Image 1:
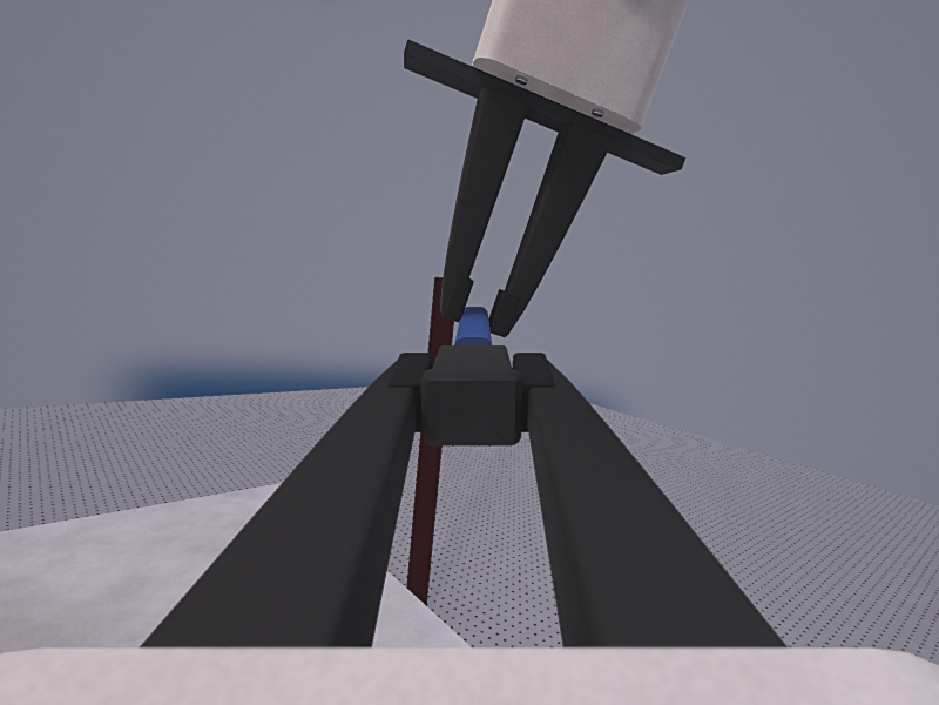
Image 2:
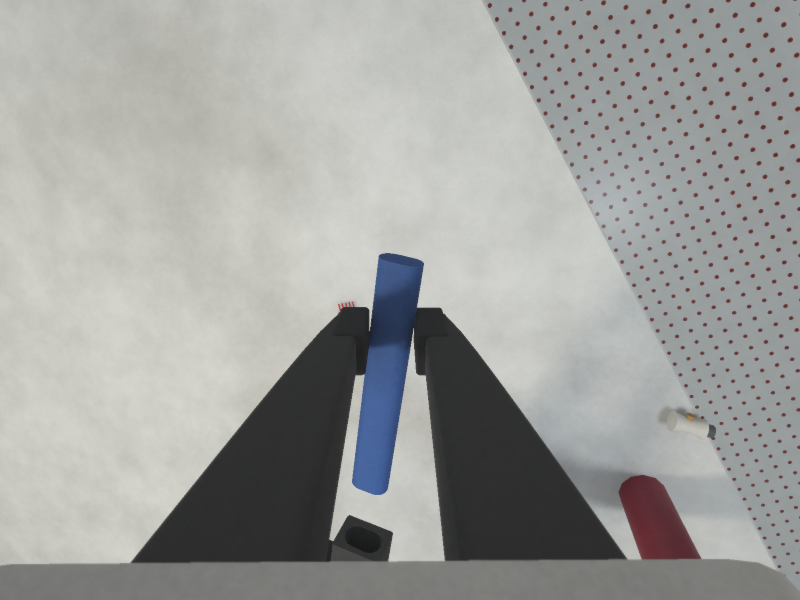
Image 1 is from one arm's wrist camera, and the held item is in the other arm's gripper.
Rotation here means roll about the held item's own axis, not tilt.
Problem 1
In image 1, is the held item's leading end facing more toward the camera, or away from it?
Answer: toward

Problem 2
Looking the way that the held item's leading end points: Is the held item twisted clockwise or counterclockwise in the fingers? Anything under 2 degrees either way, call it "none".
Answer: clockwise

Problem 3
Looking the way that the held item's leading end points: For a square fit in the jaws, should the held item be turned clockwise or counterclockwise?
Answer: counterclockwise

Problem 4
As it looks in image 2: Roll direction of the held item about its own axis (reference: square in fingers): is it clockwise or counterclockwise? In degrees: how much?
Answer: 19 degrees clockwise

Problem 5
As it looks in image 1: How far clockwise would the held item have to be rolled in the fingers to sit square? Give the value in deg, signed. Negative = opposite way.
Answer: 19

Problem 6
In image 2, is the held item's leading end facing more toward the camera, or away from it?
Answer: away
